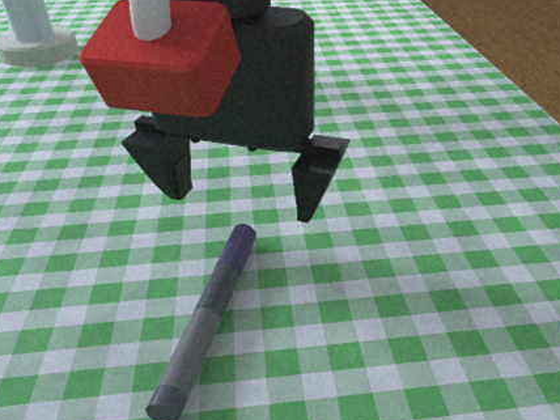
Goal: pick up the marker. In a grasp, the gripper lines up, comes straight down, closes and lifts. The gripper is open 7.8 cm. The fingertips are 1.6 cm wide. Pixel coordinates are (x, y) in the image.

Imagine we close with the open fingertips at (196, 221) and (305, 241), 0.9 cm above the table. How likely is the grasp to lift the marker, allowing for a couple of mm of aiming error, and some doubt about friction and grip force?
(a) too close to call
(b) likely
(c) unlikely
a
